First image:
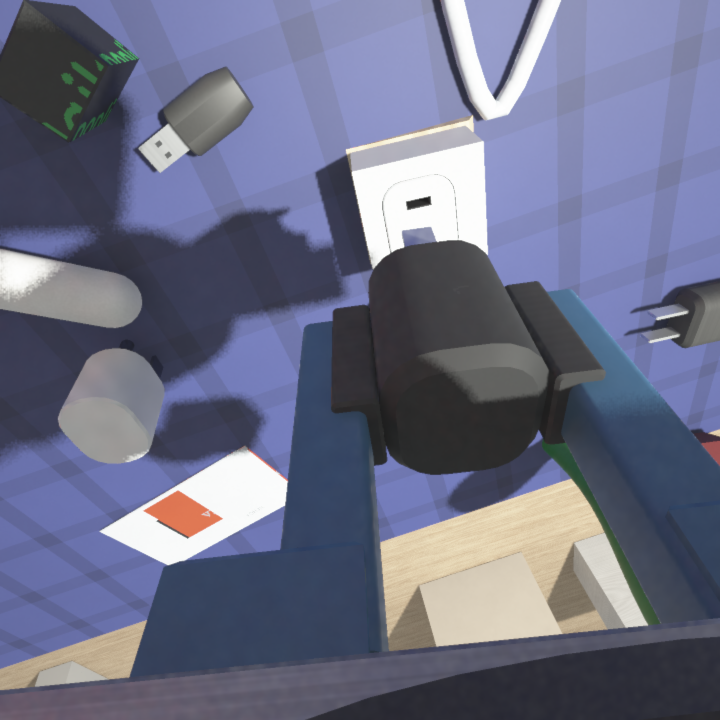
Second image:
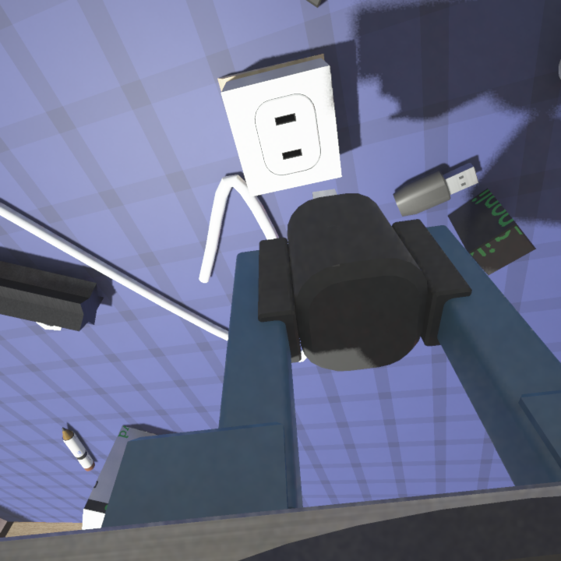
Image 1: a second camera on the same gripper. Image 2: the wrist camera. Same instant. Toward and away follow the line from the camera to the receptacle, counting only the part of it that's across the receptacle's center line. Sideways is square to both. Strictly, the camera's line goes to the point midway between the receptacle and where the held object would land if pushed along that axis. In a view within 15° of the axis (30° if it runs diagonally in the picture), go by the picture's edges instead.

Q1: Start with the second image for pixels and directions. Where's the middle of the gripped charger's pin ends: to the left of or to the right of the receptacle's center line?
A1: right

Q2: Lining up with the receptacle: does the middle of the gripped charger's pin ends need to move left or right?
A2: left
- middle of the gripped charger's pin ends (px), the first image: [417, 257]
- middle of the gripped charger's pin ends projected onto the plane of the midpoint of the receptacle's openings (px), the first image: [397, 193]
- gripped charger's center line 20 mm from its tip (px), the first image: [432, 309]

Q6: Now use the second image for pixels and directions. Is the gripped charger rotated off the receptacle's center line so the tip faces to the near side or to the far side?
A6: far side

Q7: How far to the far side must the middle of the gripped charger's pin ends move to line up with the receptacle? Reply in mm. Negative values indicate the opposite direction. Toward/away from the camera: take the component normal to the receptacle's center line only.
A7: -11

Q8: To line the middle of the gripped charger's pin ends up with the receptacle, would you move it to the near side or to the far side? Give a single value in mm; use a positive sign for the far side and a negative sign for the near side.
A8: -11
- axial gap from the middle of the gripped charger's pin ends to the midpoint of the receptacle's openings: 44 mm
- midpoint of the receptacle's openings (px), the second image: [288, 137]
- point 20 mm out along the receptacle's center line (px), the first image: [431, 250]
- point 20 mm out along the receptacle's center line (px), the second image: [292, 155]
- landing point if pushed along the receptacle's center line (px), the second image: [309, 161]
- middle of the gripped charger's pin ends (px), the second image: [324, 213]

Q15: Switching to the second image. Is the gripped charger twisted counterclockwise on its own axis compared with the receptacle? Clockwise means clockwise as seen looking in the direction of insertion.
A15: no

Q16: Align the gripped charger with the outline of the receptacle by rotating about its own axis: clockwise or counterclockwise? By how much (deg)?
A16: 4° counterclockwise
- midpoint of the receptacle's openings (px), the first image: [421, 223]
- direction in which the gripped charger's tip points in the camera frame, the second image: [-0.04, -0.58, 0.81]
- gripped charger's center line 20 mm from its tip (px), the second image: [336, 247]

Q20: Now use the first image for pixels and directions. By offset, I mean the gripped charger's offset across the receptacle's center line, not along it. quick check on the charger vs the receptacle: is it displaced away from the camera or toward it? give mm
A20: toward the camera, 11 mm

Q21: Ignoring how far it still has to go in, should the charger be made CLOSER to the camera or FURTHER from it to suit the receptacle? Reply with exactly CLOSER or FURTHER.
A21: FURTHER

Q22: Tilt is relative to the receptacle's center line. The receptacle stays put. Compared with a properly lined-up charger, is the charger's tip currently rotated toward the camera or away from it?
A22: The tip is rotated 3° toward the camera.
